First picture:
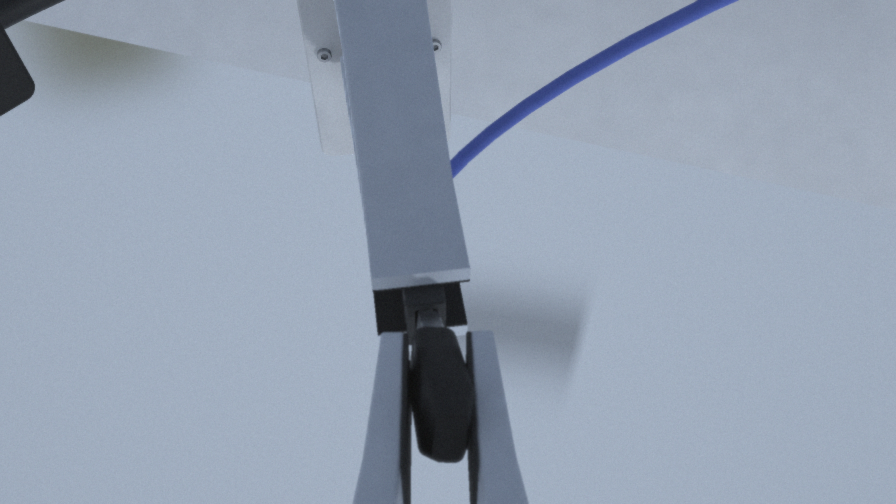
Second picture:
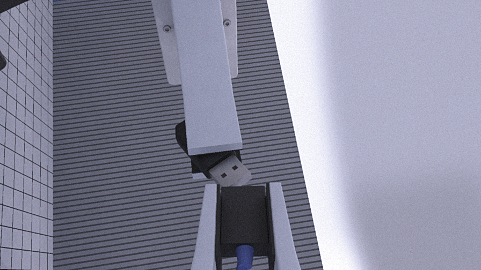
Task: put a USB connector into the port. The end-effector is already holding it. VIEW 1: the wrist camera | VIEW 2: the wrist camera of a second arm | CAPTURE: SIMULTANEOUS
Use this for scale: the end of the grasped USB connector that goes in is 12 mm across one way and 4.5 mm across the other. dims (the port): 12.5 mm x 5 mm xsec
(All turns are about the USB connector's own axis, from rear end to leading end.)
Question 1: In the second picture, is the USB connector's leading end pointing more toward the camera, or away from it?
toward
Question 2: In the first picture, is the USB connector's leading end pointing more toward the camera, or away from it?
away
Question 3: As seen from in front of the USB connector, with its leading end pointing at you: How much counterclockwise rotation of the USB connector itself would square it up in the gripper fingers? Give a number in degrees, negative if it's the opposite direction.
-7
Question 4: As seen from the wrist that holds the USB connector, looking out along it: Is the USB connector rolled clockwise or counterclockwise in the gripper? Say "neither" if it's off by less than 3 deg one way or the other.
clockwise
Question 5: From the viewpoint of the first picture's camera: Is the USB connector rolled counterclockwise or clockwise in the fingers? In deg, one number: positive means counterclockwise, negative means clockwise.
-7
